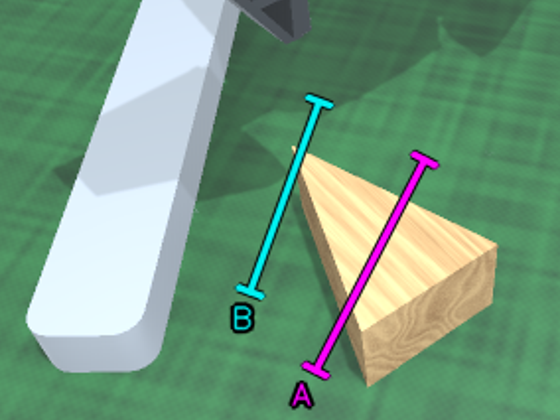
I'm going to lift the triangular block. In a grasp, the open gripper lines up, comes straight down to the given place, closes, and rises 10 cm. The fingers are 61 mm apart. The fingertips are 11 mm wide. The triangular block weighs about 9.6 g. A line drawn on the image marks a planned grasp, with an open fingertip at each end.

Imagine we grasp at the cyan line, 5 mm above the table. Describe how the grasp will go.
It slips out of the fingers as they lift.
